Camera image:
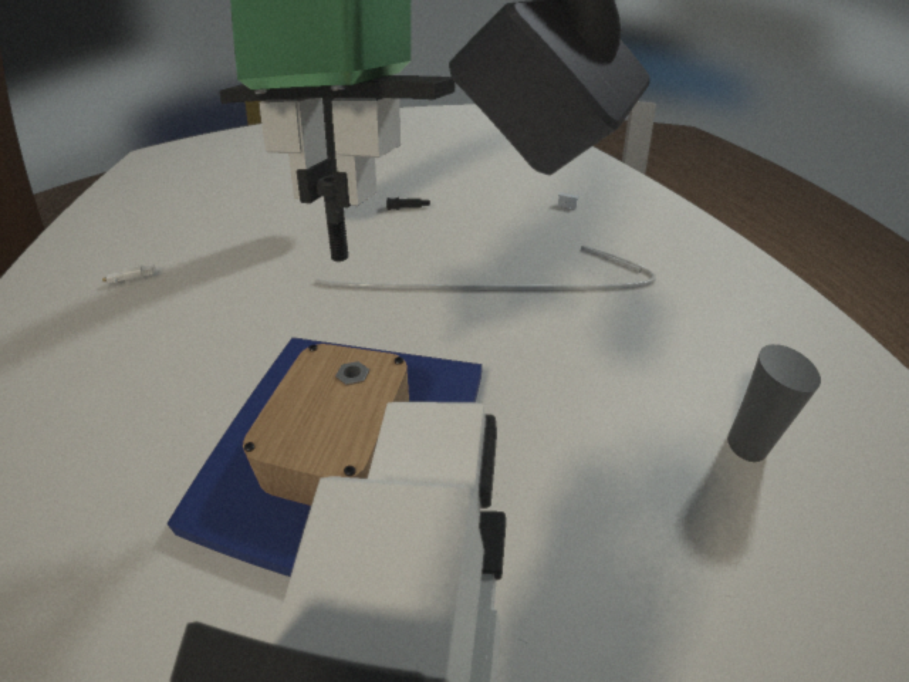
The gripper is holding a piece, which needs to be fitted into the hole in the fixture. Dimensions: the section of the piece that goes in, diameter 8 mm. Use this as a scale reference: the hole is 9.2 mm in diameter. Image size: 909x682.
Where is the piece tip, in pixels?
(340, 258)
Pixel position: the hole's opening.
(352, 371)
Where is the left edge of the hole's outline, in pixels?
(343, 373)
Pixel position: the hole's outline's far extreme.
(351, 365)
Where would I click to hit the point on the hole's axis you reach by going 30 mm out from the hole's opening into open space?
(344, 322)
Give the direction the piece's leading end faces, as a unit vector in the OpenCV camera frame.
[-0.01, 0.79, 0.62]
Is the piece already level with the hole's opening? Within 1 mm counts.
no
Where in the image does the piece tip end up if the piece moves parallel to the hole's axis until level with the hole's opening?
(355, 367)
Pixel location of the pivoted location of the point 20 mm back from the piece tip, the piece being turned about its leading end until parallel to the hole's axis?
(335, 215)
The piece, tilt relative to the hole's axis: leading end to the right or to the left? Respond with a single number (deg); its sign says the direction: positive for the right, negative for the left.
0
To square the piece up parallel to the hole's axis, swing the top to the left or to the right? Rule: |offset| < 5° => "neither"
neither
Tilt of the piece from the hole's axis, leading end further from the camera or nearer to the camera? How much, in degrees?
0°
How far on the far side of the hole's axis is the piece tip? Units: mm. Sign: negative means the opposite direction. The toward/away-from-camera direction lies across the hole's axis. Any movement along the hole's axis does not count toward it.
3
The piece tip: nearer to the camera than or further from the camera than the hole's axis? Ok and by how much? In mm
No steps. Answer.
3 mm further
